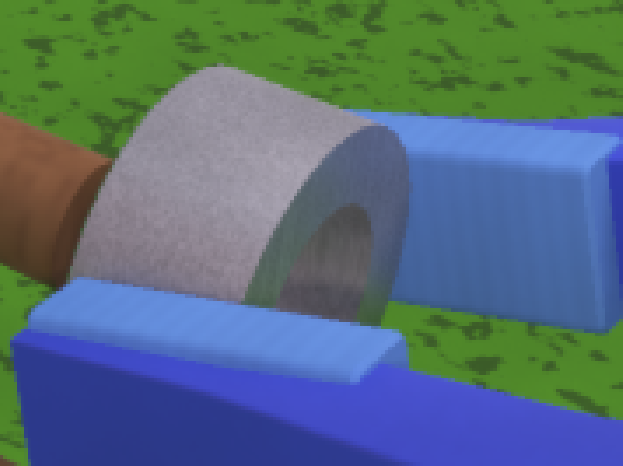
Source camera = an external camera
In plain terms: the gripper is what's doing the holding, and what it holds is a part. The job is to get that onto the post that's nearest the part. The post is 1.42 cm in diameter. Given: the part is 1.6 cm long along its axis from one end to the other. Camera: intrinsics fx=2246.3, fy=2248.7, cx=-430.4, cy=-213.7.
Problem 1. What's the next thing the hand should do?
It's lined up and straight, so guide it straight on.
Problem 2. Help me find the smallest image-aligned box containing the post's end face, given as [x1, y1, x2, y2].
[52, 161, 130, 295]
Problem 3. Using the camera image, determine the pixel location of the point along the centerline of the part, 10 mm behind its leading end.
(256, 285)
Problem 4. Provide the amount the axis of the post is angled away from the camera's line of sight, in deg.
66
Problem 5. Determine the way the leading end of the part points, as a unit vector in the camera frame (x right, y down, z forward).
[-0.72, -0.27, 0.64]
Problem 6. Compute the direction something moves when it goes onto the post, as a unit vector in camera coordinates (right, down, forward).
[-0.72, -0.27, 0.65]
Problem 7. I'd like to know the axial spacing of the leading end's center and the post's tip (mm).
7.0
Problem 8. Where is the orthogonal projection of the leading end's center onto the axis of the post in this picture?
(154, 256)
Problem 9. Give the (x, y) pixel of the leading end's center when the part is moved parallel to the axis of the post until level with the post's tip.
(100, 216)
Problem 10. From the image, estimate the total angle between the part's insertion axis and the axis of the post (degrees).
0
